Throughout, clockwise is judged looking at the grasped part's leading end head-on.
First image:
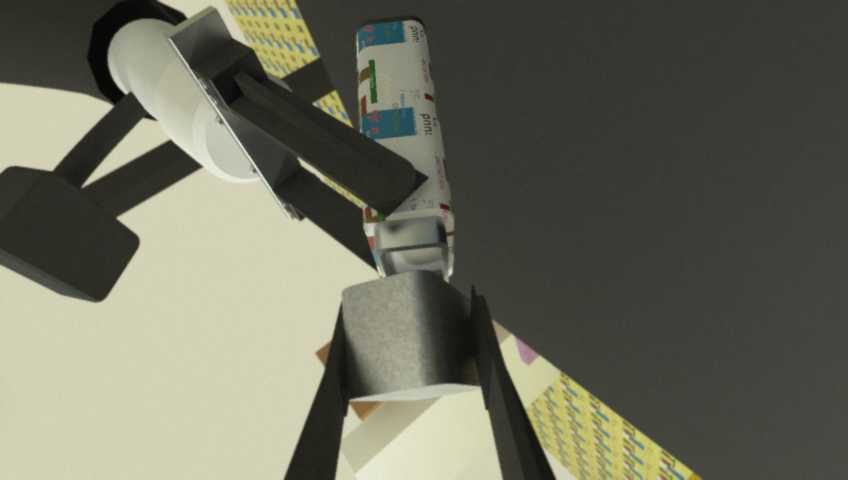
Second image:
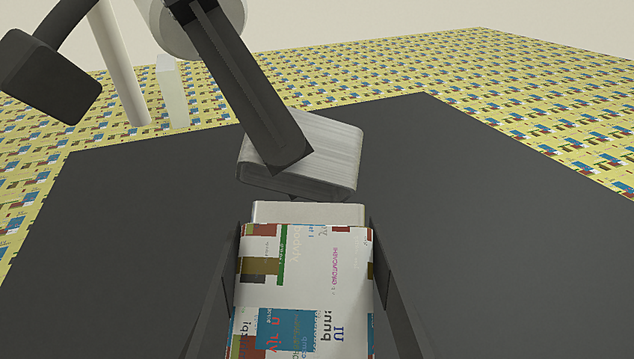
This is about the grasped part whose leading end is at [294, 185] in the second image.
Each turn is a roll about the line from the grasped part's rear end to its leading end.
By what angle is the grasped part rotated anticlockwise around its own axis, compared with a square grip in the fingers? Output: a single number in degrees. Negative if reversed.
-22
